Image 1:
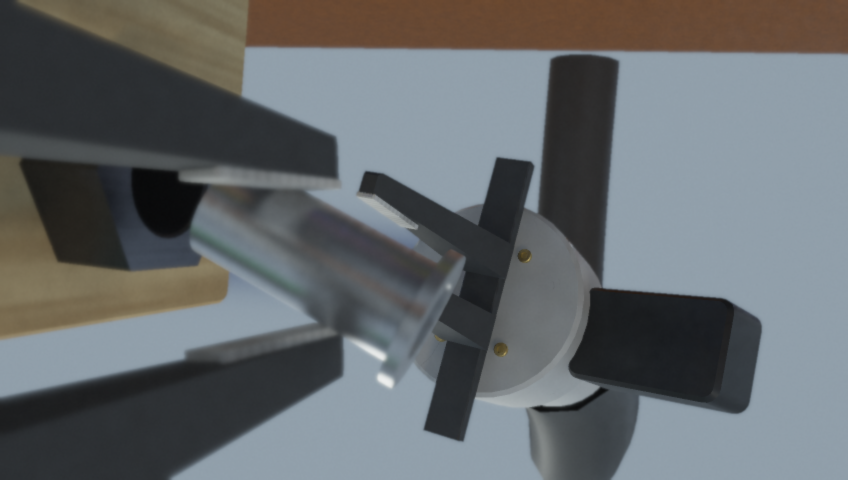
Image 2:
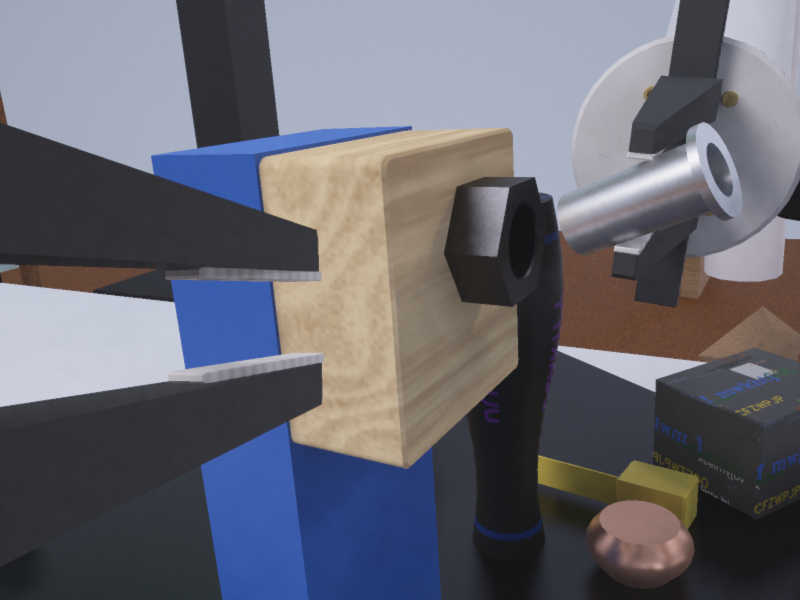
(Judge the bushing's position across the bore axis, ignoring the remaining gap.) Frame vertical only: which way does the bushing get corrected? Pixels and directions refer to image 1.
Toward the top

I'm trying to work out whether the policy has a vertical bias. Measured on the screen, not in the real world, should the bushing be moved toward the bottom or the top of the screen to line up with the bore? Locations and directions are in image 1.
Top

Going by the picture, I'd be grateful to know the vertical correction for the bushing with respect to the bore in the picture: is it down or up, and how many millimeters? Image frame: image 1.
Up, 3.6 mm

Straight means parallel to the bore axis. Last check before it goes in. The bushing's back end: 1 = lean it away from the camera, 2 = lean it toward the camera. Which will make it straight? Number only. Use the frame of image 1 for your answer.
2

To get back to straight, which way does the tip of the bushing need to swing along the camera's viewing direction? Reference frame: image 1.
Away from the camera

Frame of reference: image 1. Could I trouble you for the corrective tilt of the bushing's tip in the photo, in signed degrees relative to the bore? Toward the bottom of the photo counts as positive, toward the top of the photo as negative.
+23.0°

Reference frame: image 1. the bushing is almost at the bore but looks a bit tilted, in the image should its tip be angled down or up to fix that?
its tip should be angled down.

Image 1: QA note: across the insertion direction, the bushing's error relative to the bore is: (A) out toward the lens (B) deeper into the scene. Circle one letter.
A
